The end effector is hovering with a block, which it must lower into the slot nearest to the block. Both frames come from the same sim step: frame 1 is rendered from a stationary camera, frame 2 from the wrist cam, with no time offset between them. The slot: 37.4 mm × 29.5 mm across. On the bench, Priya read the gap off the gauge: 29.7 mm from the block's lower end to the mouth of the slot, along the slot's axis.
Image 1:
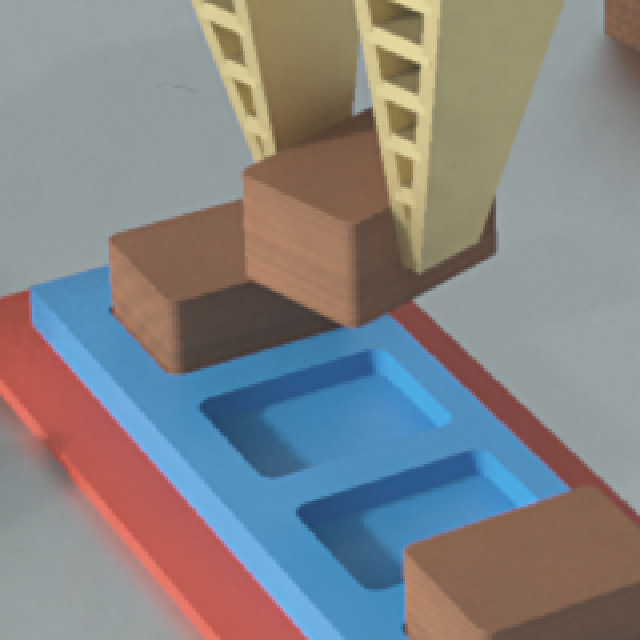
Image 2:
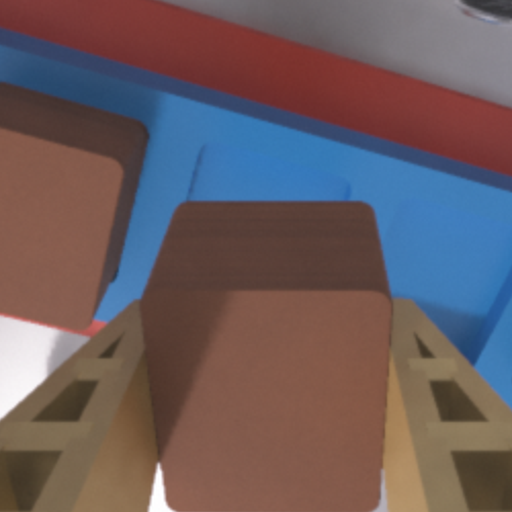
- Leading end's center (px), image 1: (372, 263)
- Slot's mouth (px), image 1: (324, 411)
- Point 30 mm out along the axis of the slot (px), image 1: (318, 266)
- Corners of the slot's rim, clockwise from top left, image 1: (192, 402), (380, 345), (457, 421), (265, 482)
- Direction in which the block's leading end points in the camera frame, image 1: [-0.03, 0.89, 0.46]
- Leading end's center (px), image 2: (276, 306)
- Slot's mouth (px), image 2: (253, 242)
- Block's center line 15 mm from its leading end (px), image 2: (271, 380)
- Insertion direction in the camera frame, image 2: [0.00, -0.41, 0.91]
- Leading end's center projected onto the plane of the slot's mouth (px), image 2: (283, 209)
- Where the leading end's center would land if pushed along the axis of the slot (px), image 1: (377, 407)
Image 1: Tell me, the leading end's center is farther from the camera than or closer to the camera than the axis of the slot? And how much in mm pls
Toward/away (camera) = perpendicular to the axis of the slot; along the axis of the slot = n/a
1 mm farther
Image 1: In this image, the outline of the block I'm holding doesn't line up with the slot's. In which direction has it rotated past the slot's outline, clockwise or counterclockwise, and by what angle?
Counterclockwise, 17°.
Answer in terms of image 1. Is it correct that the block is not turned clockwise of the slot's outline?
Yes
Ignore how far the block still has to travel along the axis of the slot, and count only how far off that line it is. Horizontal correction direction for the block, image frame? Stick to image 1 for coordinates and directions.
left
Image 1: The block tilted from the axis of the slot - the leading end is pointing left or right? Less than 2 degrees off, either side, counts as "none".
none
